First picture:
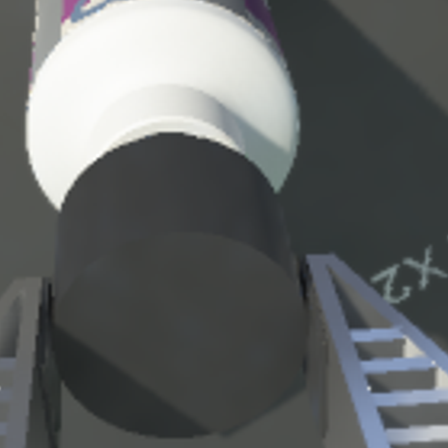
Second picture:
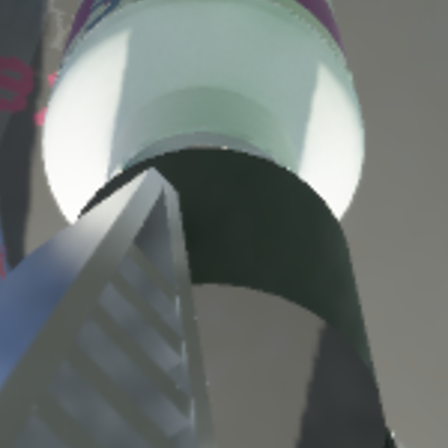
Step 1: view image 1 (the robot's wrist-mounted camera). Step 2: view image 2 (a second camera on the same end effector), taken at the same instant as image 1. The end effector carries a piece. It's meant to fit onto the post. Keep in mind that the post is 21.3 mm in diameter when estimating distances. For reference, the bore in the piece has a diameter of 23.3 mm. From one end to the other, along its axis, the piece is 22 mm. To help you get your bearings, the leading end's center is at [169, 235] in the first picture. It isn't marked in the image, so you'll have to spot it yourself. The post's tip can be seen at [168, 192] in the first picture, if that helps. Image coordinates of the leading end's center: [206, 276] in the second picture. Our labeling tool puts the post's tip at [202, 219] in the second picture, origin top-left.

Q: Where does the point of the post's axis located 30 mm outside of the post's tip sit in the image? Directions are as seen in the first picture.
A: [183, 330]
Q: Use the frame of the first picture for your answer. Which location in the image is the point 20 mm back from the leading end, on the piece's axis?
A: [179, 332]
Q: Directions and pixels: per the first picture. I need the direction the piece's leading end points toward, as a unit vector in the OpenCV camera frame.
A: [-0.03, -0.59, 0.80]
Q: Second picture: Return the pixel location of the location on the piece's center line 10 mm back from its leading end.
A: [206, 342]
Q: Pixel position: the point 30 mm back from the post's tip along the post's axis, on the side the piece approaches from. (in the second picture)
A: [199, 423]
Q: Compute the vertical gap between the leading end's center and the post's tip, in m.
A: 0.0098 m
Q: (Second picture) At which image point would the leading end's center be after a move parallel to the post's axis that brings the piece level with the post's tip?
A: [207, 221]
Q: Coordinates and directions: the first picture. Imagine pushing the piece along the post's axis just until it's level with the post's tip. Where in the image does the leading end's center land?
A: [165, 195]
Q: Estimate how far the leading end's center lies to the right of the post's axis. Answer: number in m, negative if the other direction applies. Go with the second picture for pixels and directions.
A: 0.0005
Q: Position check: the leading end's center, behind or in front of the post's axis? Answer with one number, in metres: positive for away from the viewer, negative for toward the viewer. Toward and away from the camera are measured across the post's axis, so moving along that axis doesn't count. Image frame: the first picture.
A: 0.0003
